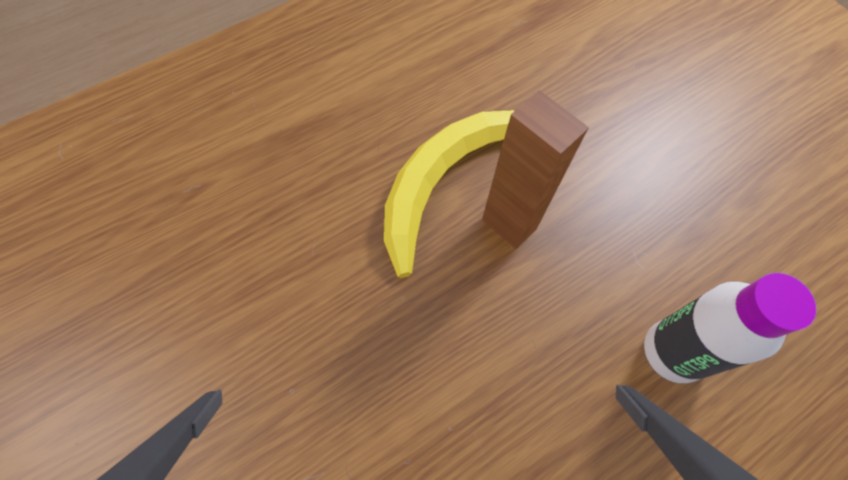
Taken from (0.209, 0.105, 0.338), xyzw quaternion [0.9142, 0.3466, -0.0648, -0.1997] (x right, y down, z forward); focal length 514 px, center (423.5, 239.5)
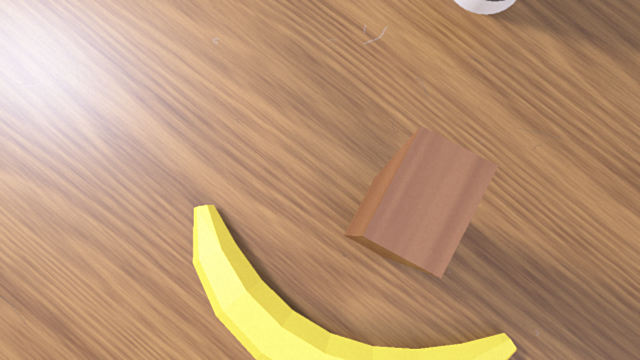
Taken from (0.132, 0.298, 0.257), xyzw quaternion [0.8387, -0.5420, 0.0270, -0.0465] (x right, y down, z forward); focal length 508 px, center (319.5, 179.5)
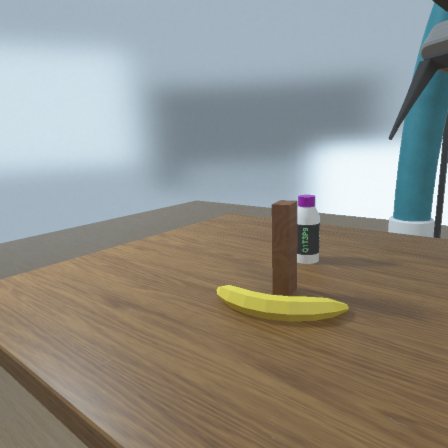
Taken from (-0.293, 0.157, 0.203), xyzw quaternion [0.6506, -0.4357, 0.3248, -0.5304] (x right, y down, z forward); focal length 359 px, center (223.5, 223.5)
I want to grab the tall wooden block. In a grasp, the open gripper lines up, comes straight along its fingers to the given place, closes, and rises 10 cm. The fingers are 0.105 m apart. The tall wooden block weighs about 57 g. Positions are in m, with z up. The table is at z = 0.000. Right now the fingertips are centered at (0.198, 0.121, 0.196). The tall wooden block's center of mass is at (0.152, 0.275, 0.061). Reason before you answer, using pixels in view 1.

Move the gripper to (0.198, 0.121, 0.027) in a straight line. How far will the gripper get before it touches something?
Path of the gripper's tip: (420, 393) to (416, 434)
Height above the table: 0.196 m to 0.027 m
Nothing is in the way.
Answer: All the way
